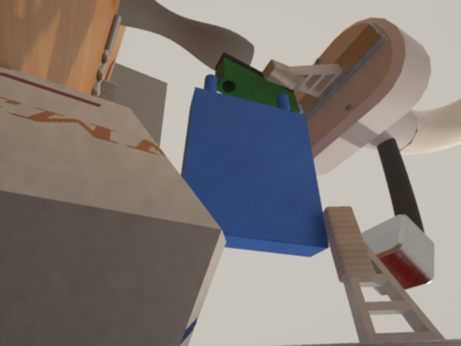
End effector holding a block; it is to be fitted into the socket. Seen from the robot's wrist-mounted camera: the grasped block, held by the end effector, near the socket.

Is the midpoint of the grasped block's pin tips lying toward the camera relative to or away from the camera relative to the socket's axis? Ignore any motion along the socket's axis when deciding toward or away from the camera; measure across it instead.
Toward
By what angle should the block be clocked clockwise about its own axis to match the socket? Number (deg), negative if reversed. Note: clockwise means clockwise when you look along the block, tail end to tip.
12
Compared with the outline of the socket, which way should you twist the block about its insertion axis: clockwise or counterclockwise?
Twist it clockwise.
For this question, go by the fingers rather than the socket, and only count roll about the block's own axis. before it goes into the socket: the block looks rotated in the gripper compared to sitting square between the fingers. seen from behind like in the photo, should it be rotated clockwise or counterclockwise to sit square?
counterclockwise
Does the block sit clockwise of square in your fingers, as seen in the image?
Yes
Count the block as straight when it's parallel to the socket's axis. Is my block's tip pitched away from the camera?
No.
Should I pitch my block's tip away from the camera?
Yes.
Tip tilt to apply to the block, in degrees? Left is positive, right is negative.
+4°
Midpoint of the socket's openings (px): (259, 101)
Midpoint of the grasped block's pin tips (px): (247, 88)
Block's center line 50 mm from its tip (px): (249, 170)
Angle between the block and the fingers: 7°
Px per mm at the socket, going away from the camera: 1.5
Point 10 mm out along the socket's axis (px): (261, 113)
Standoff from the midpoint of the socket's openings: 2 mm
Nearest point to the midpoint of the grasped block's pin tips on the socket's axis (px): (259, 103)
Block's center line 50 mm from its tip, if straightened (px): (257, 162)
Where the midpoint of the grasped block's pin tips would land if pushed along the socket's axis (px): (247, 85)
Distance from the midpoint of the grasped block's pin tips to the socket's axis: 12 mm
